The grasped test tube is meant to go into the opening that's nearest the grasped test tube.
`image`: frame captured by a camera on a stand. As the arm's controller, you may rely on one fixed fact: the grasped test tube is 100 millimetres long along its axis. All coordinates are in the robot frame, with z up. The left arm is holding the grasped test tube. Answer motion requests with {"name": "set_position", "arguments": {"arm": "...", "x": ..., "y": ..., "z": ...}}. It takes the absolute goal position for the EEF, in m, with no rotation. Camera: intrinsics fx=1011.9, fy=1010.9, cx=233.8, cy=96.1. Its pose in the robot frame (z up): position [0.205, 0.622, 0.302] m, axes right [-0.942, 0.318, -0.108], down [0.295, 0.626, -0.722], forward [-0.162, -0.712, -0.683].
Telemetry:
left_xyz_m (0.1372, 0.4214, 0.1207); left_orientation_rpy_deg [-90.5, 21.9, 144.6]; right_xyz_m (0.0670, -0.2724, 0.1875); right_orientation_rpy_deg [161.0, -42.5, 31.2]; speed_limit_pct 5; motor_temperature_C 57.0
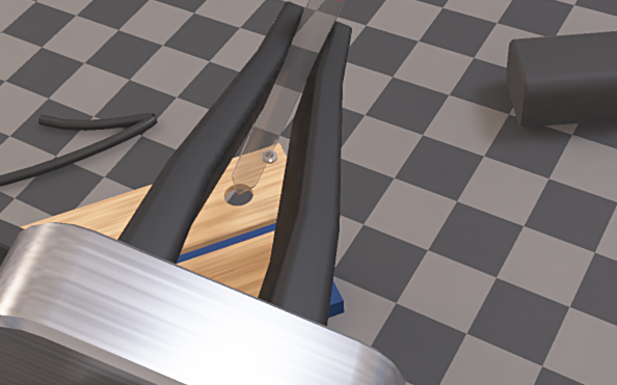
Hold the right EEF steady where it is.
{"name": "set_position", "arguments": {"arm": "right", "x": 0.0670, "y": -0.2724, "z": 0.1875}}
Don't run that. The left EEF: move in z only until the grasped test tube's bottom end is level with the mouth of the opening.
{"name": "set_position", "arguments": {"arm": "left", "x": 0.1372, "y": 0.4214, "z": 0.1184}}
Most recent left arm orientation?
[-90.5, 21.9, 144.6]
